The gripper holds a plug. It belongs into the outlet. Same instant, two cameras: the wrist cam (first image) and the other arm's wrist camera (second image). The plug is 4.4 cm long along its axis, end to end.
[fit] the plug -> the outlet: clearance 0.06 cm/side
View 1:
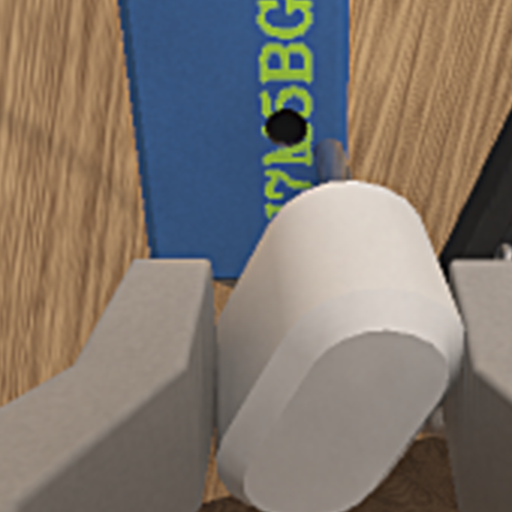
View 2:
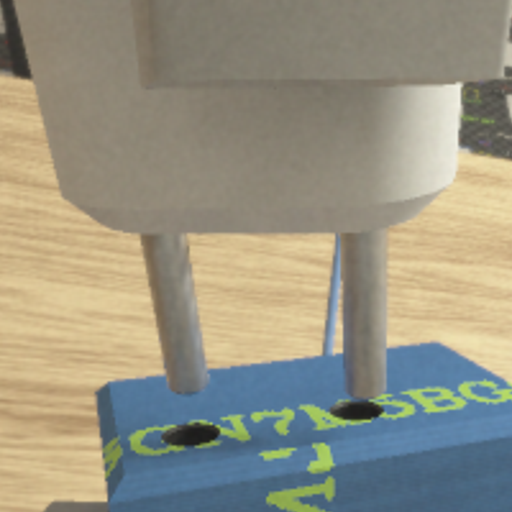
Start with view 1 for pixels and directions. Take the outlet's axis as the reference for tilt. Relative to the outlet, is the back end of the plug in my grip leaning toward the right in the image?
Yes
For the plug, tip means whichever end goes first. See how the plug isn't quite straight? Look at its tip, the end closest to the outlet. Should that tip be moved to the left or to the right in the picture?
Right
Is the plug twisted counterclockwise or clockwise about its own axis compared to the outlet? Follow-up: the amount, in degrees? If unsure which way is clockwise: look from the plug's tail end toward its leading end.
clockwise, 26°
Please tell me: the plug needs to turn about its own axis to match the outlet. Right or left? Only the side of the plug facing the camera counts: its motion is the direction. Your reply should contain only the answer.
left
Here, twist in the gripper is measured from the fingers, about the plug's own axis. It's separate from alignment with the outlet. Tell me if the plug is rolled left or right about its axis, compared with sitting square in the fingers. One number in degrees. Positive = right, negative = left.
27
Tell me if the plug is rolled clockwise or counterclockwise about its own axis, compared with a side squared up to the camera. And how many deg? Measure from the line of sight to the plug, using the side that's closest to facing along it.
clockwise, 35°
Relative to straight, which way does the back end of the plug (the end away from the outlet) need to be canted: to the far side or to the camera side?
Camera side
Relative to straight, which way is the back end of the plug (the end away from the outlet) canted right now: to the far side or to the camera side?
Far side
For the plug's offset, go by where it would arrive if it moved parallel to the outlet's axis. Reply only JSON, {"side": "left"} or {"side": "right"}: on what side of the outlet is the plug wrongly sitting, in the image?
{"side": "right"}
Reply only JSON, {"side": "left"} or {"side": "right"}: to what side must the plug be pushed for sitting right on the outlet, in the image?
{"side": "left"}
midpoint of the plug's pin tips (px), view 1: (299, 201)
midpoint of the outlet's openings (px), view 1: (287, 185)
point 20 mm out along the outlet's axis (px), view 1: (280, 257)
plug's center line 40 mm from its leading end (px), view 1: (337, 405)
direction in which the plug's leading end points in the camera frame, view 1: [-0.12, -0.55, 0.83]
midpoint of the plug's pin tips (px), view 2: (275, 390)
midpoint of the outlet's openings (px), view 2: (276, 421)
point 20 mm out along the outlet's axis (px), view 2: (267, 235)
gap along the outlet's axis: 4.5 mm
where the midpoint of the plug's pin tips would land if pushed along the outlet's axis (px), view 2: (277, 428)
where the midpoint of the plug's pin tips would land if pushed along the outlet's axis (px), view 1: (300, 187)
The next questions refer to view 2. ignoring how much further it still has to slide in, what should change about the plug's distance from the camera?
make it farther
